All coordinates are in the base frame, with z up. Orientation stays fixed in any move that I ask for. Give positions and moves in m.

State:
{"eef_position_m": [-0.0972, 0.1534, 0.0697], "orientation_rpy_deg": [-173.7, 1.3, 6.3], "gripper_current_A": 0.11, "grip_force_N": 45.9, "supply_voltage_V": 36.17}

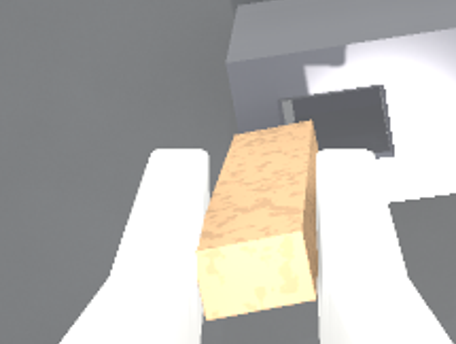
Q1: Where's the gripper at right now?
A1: [-0.0972, 0.1534, 0.0697]
